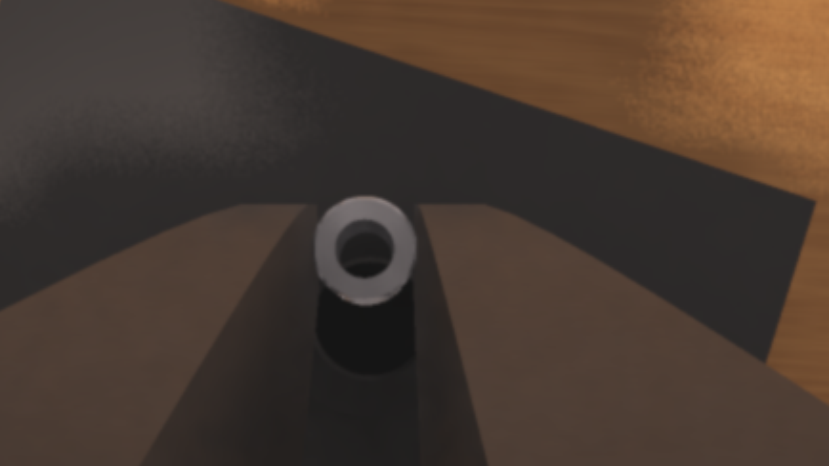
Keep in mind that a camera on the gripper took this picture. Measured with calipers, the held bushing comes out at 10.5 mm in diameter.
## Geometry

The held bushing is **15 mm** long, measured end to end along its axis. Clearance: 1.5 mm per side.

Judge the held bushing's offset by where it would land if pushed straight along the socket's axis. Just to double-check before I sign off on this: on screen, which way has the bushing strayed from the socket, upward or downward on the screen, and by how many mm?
Upward, 6.8 mm
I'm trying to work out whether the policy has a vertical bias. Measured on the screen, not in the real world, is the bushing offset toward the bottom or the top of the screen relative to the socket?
Top
